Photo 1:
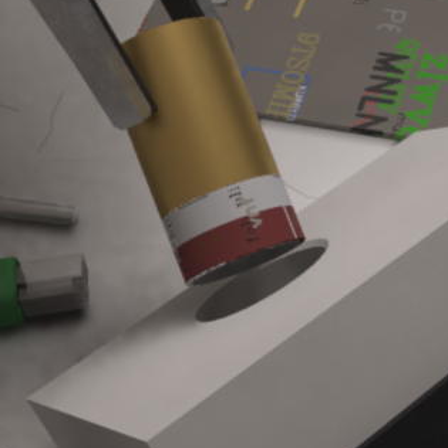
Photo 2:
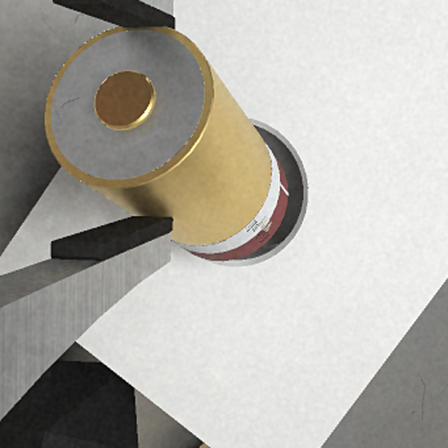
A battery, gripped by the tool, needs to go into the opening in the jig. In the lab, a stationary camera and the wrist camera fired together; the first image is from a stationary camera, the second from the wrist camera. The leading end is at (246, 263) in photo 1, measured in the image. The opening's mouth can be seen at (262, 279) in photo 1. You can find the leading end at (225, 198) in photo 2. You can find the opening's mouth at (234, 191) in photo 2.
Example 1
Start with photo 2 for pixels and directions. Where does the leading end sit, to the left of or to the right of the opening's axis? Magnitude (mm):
1 mm left
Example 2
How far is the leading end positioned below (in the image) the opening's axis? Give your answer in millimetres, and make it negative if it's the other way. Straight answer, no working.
1
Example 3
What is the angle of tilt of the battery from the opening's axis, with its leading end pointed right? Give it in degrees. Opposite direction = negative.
3
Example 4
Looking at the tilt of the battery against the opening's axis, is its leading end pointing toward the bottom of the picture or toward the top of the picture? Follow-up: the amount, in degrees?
21 deg down
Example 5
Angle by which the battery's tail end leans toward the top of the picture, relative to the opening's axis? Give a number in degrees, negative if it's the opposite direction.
21
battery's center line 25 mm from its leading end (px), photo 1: (203, 152)
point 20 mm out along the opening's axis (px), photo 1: (213, 197)
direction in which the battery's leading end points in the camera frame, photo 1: [0.38, 0.92, -0.13]
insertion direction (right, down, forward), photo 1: [0.47, 0.86, 0.22]
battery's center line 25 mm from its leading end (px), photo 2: (184, 158)
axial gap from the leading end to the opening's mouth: 5 mm
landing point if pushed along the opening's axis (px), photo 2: (231, 196)
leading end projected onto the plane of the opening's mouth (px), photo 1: (258, 282)
